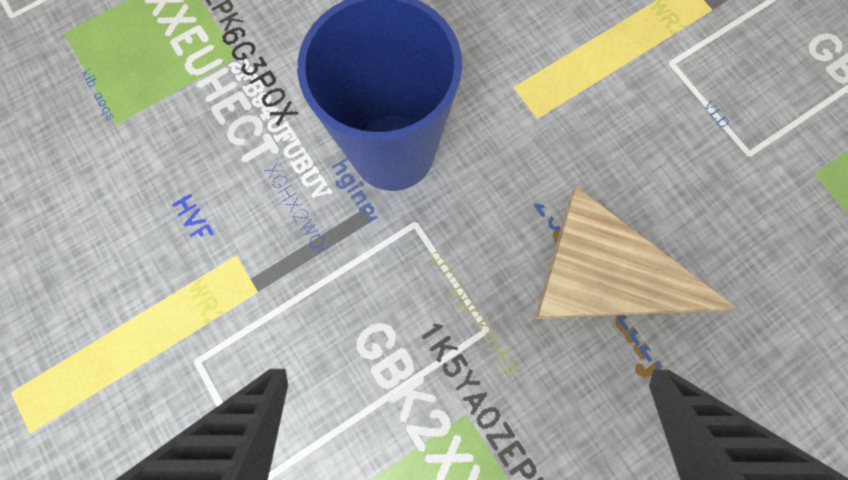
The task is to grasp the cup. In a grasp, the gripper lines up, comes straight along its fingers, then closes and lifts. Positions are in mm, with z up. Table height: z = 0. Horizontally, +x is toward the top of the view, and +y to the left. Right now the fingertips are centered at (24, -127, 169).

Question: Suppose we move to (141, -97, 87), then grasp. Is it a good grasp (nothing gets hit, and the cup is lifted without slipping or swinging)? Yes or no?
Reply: Yes

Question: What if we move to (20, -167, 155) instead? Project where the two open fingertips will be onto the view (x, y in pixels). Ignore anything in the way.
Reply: (449, 389) and (781, 390)

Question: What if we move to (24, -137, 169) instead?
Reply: (330, 376) and (694, 377)

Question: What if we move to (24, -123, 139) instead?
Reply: (300, 376) and (599, 377)

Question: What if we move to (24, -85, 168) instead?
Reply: (121, 376) and (480, 377)

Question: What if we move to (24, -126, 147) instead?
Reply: (303, 376) and (618, 377)

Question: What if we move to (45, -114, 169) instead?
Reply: (240, 292) and (591, 293)

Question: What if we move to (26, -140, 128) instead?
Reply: (359, 369) and (638, 370)
